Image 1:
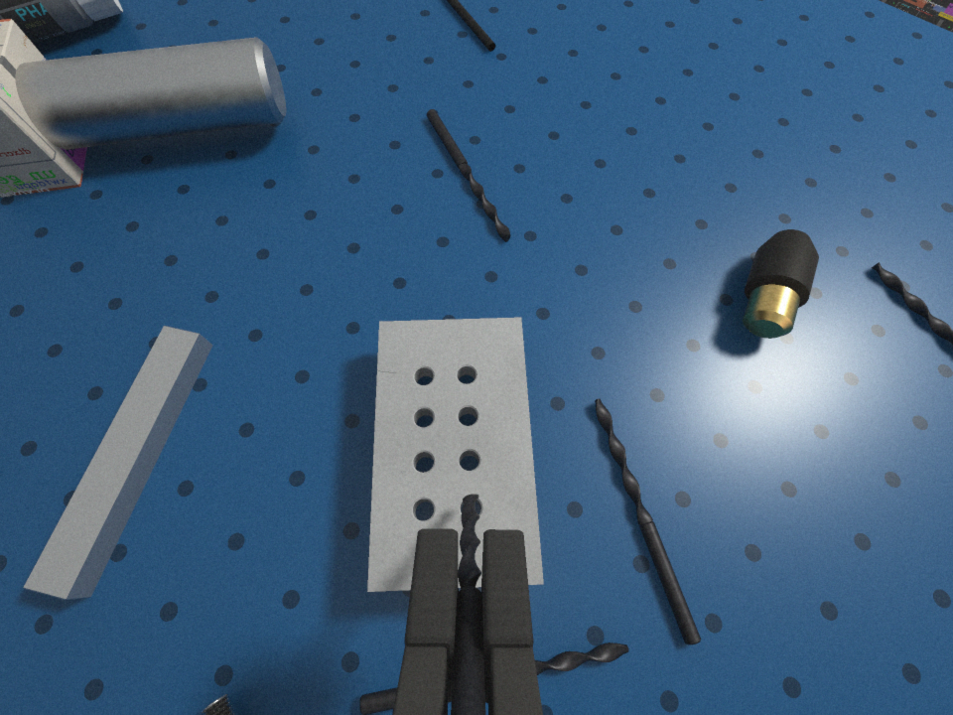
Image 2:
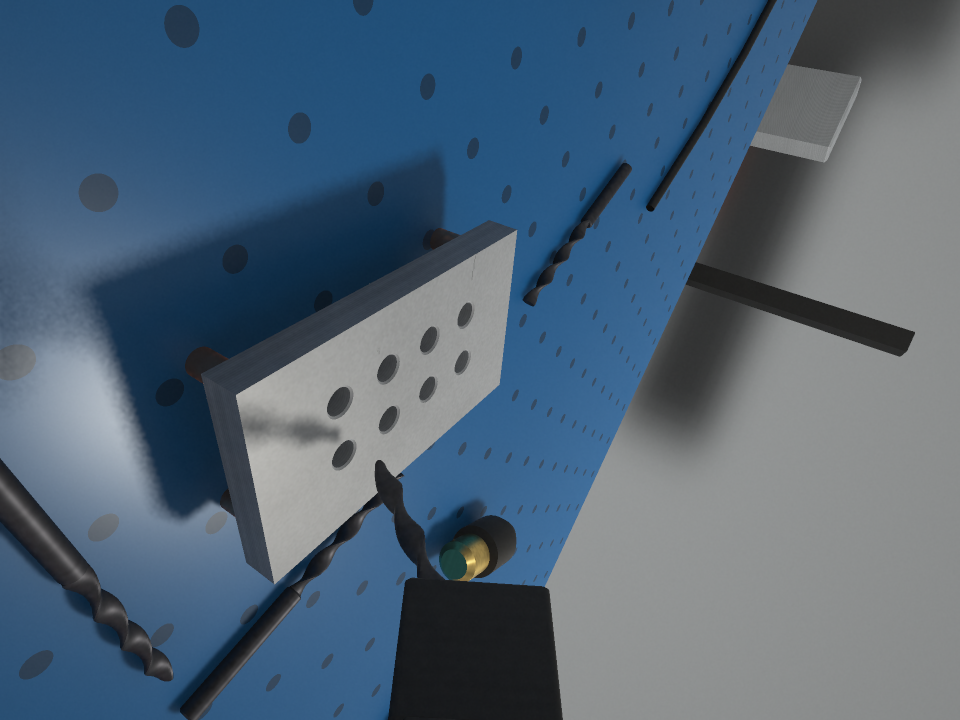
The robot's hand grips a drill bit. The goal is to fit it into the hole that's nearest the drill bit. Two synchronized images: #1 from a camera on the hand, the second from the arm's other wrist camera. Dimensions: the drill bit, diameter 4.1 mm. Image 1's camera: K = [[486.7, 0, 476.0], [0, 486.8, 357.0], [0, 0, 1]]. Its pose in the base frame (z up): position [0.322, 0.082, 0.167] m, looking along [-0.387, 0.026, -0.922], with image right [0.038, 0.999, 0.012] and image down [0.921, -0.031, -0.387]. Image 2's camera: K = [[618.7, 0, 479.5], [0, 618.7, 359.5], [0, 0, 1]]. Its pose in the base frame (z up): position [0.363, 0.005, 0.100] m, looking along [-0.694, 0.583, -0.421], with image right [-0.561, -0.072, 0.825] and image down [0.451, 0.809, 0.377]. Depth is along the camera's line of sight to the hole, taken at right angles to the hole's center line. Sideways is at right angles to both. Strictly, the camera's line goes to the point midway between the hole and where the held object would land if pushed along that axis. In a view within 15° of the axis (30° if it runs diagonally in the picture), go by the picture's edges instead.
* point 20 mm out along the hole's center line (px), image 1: [470, 498]
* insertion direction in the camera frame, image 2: [-0.82, -0.38, 0.42]
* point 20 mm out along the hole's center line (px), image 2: [436, 510]
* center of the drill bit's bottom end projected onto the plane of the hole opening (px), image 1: [470, 501]
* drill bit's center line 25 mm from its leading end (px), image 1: [470, 556]
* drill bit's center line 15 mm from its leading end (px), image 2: [410, 533]
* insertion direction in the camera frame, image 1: [-0.01, 0.39, 0.92]
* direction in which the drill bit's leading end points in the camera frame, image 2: [-0.41, -0.54, 0.73]
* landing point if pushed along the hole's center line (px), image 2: [350, 450]
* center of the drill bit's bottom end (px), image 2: [380, 468]
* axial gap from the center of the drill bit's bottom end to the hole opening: 0.7 cm
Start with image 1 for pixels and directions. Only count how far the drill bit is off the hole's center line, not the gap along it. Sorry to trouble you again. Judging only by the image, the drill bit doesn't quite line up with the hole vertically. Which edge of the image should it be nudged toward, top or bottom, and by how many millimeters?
Bottom, 2 mm
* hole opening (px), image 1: [470, 507]
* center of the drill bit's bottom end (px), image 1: [470, 498]
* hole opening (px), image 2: [344, 454]
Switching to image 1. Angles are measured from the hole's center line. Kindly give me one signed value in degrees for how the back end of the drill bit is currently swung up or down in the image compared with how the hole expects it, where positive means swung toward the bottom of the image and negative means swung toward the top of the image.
+31.4°
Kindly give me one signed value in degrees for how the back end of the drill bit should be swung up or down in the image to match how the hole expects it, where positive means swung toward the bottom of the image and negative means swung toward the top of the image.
-31.4°
